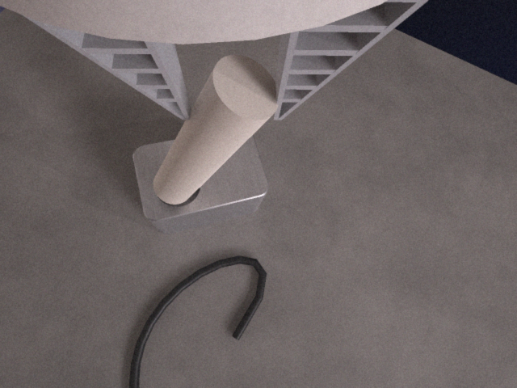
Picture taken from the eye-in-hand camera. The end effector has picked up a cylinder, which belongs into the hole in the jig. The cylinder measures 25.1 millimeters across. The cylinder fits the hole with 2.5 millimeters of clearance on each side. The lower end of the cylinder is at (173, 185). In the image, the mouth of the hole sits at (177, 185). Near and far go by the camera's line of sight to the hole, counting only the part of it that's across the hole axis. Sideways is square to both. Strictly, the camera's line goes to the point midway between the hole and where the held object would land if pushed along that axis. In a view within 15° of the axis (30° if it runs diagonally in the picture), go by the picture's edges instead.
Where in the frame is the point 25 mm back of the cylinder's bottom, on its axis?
(183, 172)
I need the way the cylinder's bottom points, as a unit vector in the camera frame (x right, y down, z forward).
[-0.47, 0.28, 0.84]
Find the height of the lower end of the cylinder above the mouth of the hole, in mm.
8.5
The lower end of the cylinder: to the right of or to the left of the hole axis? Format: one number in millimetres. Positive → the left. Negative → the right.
2.6
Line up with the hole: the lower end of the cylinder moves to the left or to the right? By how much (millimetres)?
2.6 mm right
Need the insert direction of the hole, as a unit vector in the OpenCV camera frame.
[-0.15, 0.30, 0.94]
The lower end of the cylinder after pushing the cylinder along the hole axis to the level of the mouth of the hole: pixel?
(175, 189)
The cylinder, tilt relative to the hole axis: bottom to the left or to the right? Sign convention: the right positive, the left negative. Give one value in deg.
-18
